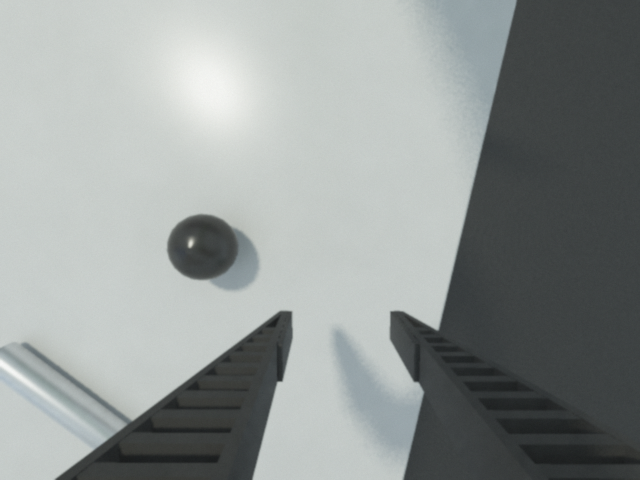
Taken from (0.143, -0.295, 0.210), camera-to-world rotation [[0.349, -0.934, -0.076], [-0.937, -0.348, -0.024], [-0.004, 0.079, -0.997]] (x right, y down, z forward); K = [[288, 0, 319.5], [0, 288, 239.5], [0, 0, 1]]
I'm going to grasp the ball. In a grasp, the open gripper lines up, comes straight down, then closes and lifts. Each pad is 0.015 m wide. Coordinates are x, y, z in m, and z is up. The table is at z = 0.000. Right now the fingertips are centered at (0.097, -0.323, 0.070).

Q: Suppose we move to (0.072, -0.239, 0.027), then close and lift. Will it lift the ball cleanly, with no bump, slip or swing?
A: No
